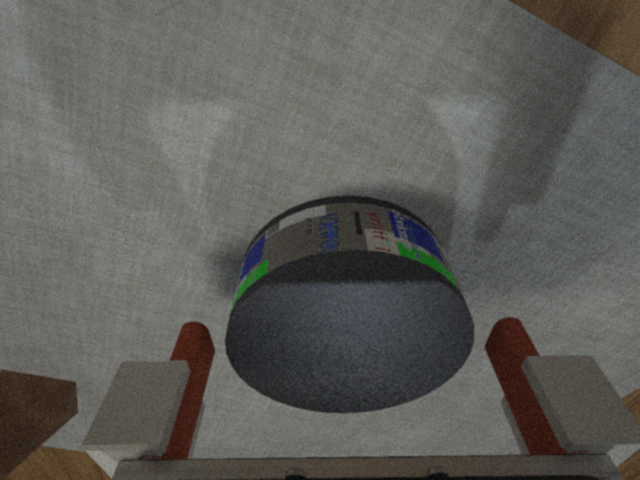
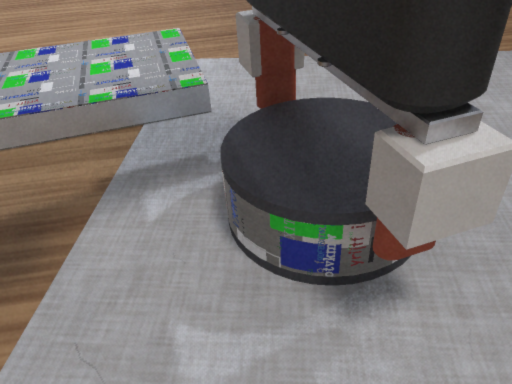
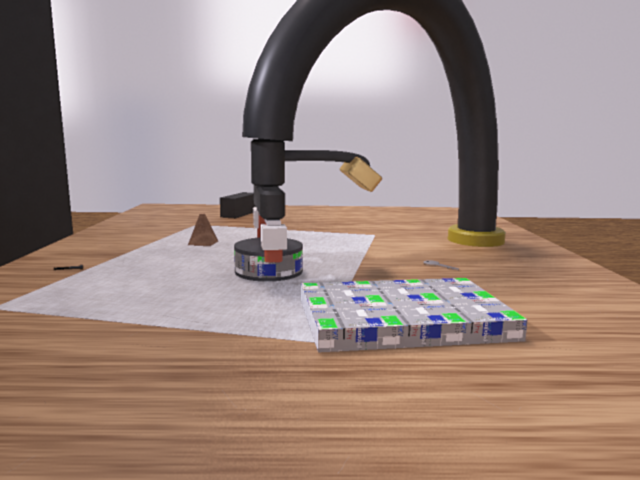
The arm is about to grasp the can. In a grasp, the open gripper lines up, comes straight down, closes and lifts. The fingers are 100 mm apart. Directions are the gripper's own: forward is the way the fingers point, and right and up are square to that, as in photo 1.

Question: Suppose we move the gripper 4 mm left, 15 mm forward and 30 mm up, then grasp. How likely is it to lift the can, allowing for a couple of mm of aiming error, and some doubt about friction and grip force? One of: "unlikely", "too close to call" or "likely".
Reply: too close to call

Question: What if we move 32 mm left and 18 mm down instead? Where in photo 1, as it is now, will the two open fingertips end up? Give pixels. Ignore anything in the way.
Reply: (140, 367) and (394, 363)

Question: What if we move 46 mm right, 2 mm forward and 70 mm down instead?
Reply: (335, 422) and (541, 419)
